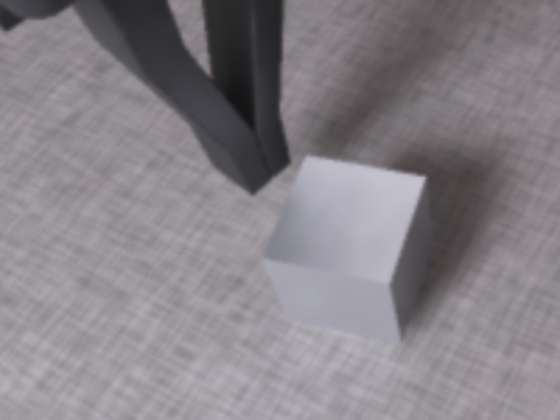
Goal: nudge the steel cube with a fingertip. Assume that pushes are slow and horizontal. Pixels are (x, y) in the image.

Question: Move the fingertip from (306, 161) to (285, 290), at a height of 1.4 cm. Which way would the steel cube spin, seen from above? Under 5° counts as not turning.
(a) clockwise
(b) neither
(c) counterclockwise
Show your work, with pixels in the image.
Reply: In the image, it goes mostly down.
The center of mass is at (354, 251). Projected to the push's height, it's at (357, 262).
The push's line passes left of the center of mass.
Pushing down, left of the center of mass, turns it counterclockwise.
Answer: c
